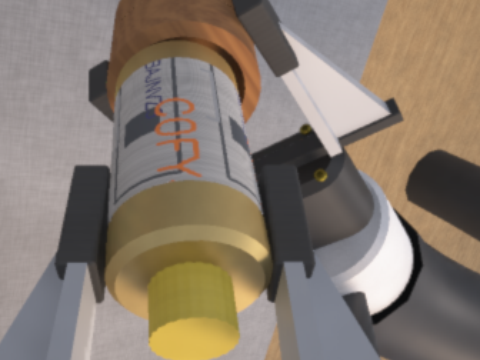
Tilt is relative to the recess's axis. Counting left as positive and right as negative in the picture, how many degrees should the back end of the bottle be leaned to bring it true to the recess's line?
1.6°
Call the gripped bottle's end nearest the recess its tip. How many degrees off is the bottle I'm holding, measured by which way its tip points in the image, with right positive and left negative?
-1.6°
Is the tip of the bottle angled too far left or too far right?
Too far left
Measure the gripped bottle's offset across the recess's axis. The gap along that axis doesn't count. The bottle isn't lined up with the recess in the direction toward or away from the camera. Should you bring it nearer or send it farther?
Farther
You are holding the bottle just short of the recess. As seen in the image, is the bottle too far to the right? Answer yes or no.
No
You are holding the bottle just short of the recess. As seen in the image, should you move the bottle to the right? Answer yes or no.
Yes
